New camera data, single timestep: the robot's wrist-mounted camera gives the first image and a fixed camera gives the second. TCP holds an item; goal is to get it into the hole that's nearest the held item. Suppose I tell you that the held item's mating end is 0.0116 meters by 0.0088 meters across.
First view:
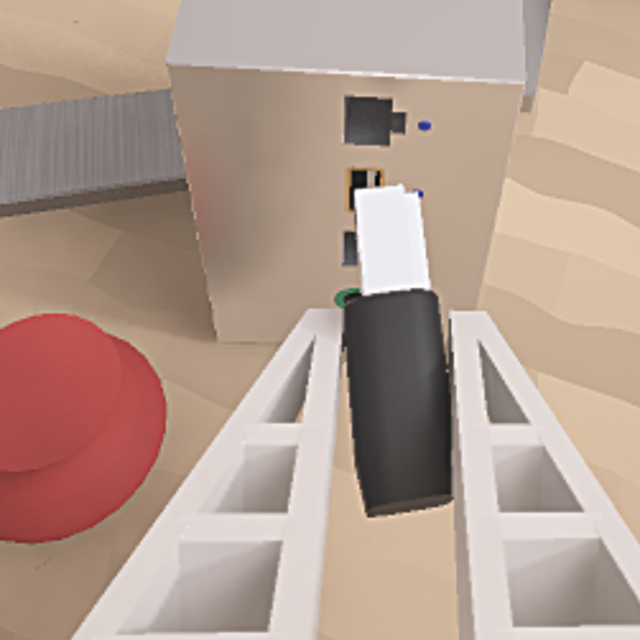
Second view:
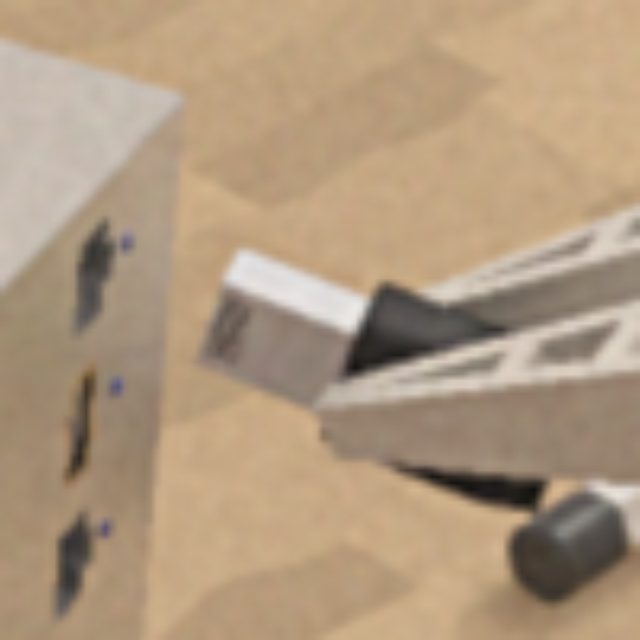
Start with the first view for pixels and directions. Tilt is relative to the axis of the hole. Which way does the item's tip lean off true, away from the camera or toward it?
Toward
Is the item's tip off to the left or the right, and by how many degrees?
The left, 9°
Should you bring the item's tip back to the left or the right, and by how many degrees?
The right, 9°
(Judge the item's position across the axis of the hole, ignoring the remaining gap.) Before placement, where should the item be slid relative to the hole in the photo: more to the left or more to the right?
It should be slid more to the left.
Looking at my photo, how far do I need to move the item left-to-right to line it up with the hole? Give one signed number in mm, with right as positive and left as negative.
-2 mm
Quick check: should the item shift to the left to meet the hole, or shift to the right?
It should shift to the left.
